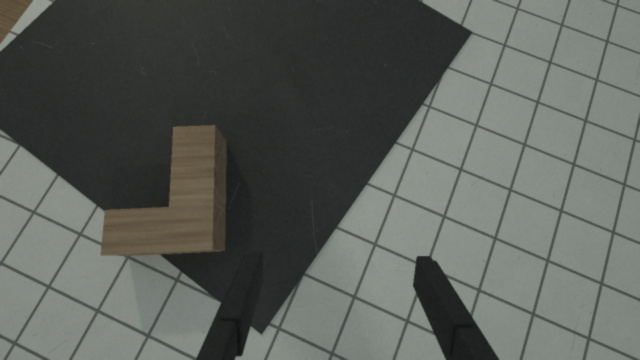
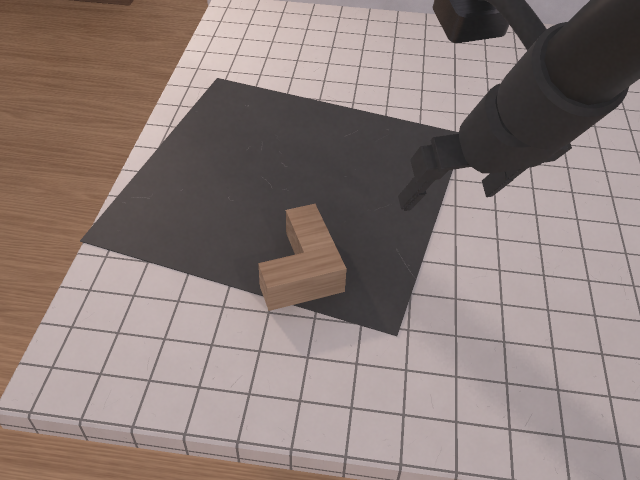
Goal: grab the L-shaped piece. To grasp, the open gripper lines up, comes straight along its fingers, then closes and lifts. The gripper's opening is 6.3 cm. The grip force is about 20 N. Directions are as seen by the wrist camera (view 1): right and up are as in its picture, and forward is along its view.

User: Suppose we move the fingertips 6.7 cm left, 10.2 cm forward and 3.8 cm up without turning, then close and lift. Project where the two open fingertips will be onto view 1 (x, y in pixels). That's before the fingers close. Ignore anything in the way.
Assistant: (193, 177) and (281, 179)

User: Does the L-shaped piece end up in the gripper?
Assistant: No

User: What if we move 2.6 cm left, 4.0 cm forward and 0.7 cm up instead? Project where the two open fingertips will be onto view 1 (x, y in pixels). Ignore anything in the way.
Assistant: (227, 235) and (345, 238)

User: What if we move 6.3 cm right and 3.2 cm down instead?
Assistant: (414, 343) and (564, 347)

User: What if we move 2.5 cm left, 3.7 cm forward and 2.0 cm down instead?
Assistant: (227, 287) and (347, 291)

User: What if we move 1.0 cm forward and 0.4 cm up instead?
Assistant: (266, 251) and (408, 255)
